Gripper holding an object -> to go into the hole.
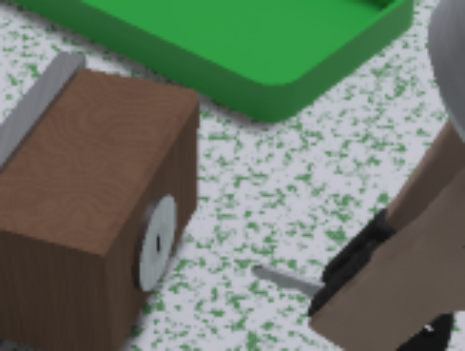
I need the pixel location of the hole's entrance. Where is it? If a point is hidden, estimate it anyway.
(158, 243)
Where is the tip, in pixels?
(253, 270)
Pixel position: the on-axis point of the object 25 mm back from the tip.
(342, 299)
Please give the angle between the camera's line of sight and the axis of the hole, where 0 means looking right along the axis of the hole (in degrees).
73.7
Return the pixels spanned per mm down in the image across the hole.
3.6
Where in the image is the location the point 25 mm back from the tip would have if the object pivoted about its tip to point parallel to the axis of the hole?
(344, 293)
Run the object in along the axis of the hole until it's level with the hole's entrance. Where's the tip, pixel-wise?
(158, 246)
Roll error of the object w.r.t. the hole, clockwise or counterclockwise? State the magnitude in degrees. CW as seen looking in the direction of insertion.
Hard to tell from this view: probably between 29.0° clockwise and 30.0° counterclockwise. I'd look again from closer, or from another side.
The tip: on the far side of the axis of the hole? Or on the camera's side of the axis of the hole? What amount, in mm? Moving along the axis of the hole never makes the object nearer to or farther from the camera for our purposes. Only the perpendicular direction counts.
Hard to tell from this view: somewhere between 9.0 mm to the camera's side and 3.0 mm to the far side. I'd look again from closer, or from another side.
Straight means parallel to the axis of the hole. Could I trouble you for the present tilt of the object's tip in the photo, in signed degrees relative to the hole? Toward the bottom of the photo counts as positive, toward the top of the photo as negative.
-4.0°
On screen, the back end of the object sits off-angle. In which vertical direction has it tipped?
Down
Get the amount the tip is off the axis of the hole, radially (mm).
0.8
